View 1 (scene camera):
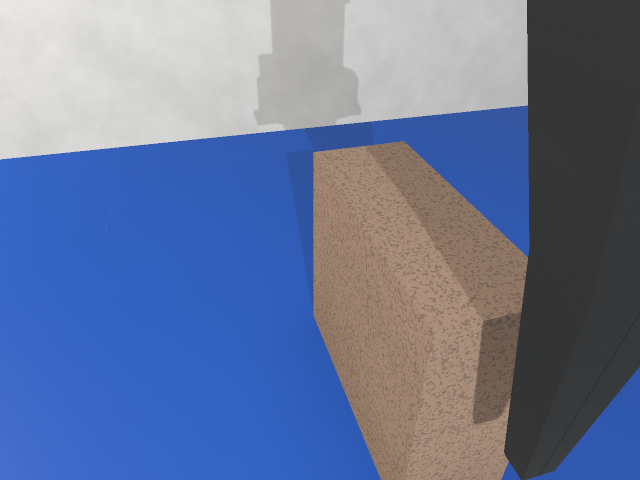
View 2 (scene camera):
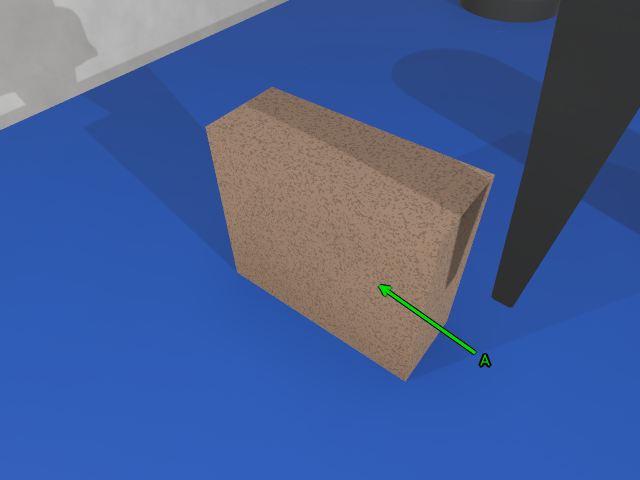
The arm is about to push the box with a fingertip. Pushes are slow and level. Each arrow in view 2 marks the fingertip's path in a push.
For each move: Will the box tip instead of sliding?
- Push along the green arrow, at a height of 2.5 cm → No
